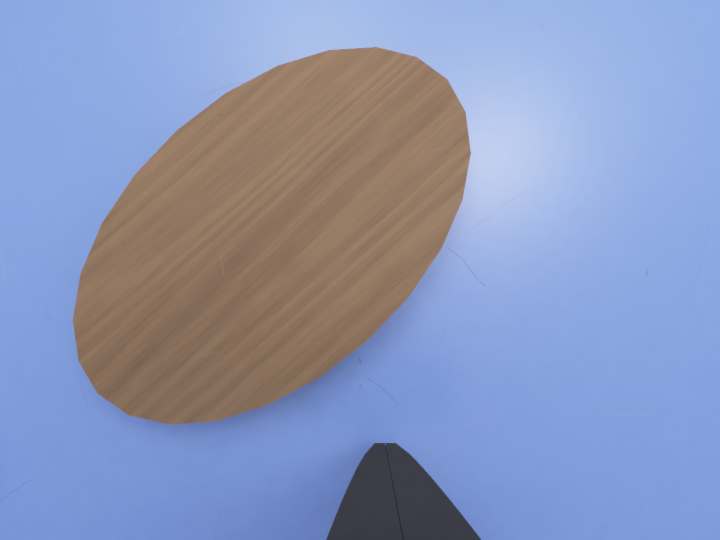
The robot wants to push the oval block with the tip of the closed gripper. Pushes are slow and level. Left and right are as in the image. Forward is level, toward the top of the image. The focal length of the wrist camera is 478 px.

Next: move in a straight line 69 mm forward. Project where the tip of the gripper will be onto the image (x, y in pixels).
[386, 254]

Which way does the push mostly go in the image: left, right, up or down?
up

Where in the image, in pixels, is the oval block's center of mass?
[276, 237]

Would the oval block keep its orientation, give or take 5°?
No

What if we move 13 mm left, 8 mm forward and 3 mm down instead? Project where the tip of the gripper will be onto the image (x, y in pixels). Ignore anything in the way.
[345, 438]

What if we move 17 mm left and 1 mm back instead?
[332, 469]
